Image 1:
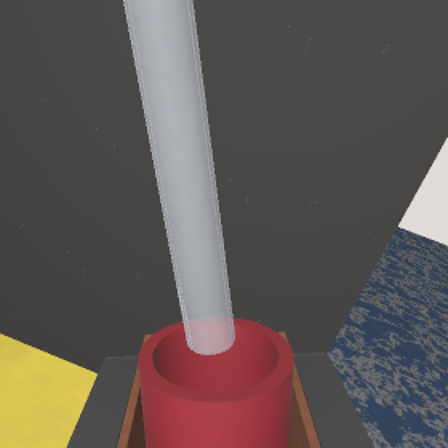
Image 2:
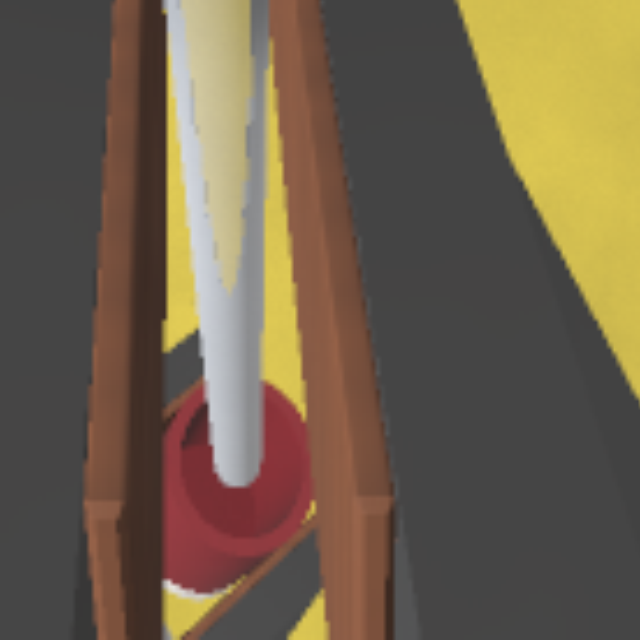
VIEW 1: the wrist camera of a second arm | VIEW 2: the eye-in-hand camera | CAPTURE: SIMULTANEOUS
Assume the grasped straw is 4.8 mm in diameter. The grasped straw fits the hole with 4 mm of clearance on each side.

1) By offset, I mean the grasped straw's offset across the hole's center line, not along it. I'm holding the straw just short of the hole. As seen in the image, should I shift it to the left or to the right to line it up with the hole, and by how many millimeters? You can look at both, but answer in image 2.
To the right, 0.8 mm
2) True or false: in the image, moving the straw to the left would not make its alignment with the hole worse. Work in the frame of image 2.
False
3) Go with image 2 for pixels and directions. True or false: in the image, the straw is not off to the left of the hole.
False
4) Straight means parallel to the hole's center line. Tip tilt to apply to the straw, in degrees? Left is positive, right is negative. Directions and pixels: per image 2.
+9.3°
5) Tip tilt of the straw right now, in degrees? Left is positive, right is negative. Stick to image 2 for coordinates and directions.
-9.3°
